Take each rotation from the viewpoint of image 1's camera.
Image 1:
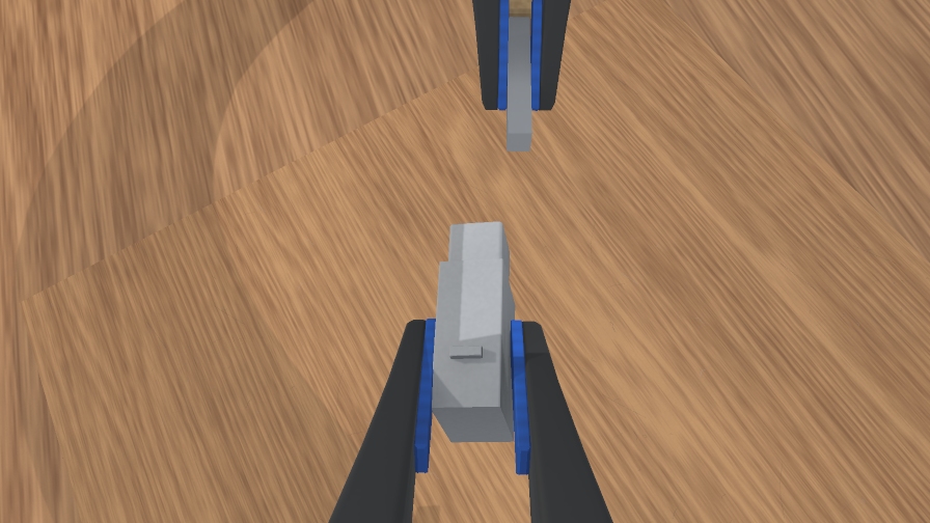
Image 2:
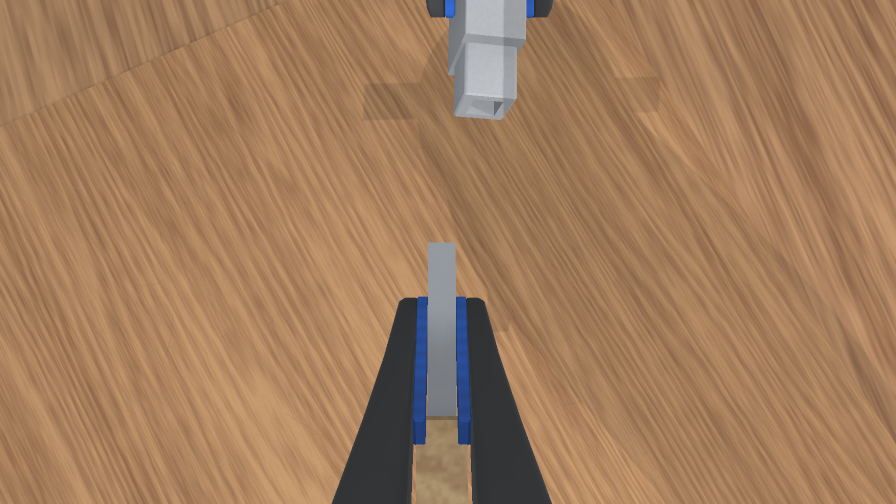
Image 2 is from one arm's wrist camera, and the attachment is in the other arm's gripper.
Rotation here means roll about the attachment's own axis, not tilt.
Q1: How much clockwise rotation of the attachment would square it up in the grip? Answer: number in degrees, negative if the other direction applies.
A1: 10
